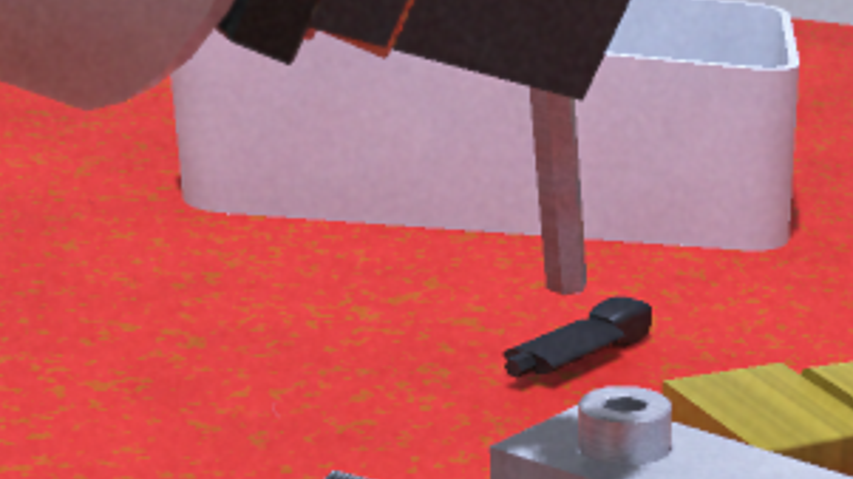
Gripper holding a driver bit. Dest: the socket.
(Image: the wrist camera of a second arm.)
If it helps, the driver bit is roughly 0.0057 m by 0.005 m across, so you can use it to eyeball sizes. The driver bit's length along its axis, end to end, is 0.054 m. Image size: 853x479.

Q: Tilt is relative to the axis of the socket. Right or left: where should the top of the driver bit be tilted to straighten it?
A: right
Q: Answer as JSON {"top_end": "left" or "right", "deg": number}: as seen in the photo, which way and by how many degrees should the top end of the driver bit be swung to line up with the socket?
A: {"top_end": "right", "deg": 4}
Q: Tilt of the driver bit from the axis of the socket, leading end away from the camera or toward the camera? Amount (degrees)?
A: away, 8°
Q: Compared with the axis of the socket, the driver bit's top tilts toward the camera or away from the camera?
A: toward
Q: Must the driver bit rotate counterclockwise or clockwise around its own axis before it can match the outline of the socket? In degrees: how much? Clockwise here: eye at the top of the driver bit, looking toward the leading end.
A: Hard to tell from this view: somewhere between 11° clockwise and 19° counterclockwise. I'd look again from closer, or from another side.
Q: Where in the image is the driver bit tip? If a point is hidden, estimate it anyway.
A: [566, 287]
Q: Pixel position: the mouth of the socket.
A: [625, 402]
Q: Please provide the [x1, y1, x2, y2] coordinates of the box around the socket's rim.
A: [603, 394, 647, 411]
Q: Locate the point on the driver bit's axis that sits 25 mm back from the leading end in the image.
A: [553, 113]
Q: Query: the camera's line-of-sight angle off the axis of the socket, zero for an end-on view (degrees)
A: 67°
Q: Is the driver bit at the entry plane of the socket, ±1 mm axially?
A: no
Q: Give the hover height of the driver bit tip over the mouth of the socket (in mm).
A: 16.0 mm
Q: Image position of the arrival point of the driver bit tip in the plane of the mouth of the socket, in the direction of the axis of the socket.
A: [566, 395]
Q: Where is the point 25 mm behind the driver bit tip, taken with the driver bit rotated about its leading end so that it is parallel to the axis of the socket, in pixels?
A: [566, 105]
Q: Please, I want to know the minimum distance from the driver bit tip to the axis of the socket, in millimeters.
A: 8.3 mm
